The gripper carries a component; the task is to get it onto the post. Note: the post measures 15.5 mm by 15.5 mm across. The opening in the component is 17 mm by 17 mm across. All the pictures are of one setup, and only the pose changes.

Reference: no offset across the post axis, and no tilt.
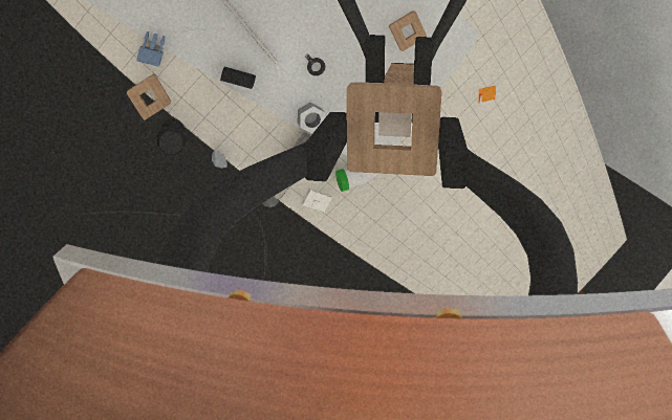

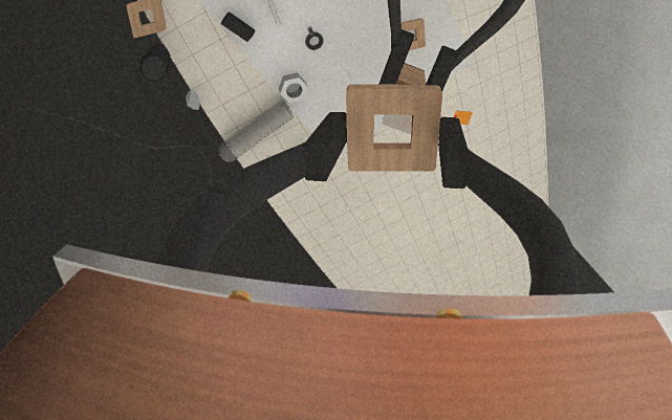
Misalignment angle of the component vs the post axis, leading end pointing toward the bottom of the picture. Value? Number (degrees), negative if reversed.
-11
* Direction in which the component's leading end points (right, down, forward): [-0.09, -0.52, 0.85]
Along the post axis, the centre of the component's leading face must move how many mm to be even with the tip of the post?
Can't tell exactly when looking along the axis: probably 11 to 32 mm. A look from the side would settle it.

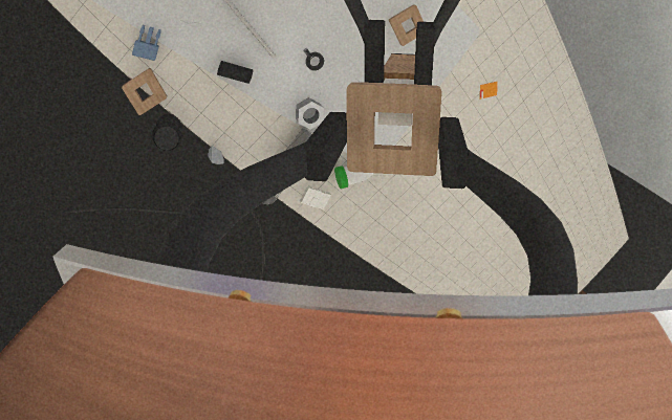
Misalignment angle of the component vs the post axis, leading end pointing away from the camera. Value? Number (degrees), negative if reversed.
0
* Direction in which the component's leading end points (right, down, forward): [0.02, -0.37, 0.93]
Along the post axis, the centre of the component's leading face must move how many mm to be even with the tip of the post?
Can't tell exactly when looking along the axis: probably 0 to 14 mm. A look from the side would settle it.

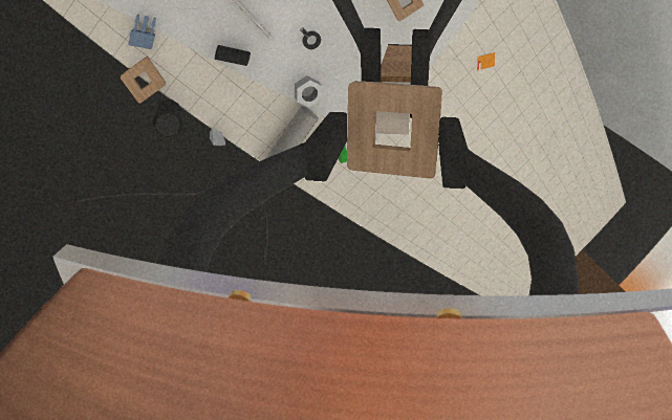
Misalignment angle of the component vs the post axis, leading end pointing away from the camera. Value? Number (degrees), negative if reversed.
8
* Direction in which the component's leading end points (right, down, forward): [0.13, -0.32, 0.94]
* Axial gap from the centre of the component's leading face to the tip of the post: 7.2 mm

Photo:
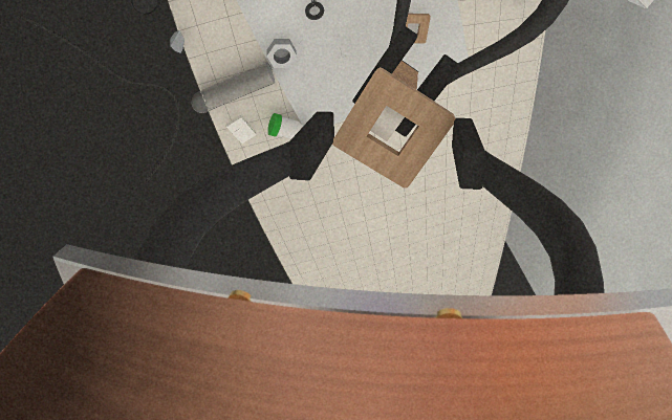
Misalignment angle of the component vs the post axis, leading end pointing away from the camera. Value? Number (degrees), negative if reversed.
0
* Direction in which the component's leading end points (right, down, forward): [0.02, -0.37, 0.93]
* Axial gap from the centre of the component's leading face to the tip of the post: 1.2 mm

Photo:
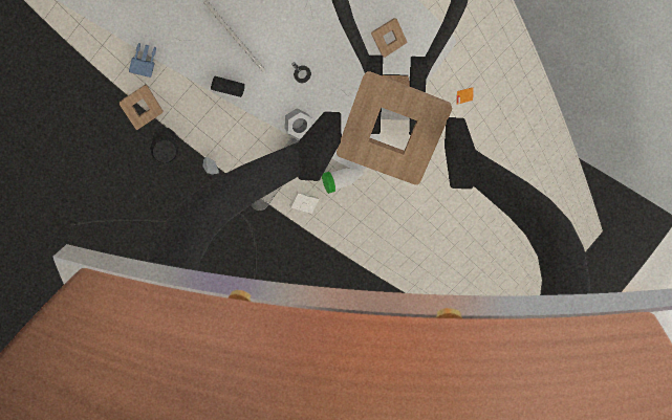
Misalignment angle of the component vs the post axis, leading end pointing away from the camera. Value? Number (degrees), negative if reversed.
0
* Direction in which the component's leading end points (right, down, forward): [0.02, -0.37, 0.93]
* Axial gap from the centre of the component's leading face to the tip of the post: 31.6 mm

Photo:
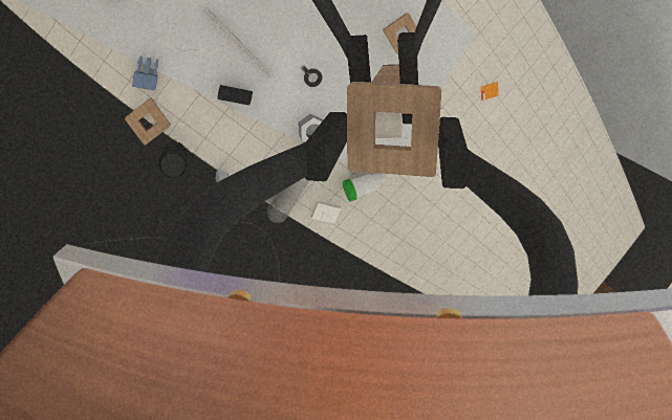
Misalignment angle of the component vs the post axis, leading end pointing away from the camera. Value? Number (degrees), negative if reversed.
-1
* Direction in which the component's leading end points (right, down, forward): [0.08, -0.36, 0.93]
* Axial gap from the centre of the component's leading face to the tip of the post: 2.2 mm

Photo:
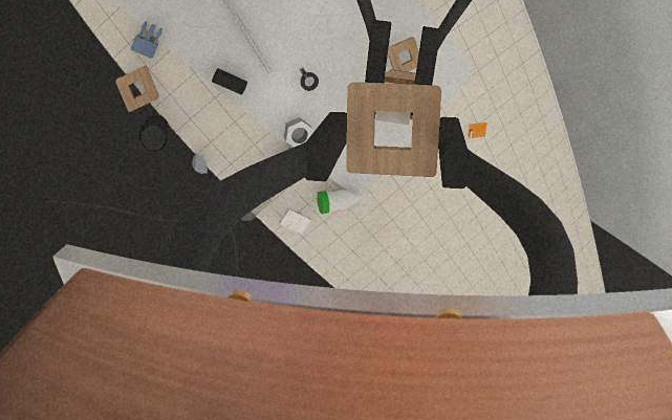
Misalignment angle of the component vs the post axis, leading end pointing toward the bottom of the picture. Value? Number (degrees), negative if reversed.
-1
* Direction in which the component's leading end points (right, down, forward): [0.01, -0.27, 0.96]
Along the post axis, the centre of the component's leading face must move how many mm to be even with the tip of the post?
Can't tell exactly when looking along the axis: probably 0 to 13 mm. A look from the side would settle it.
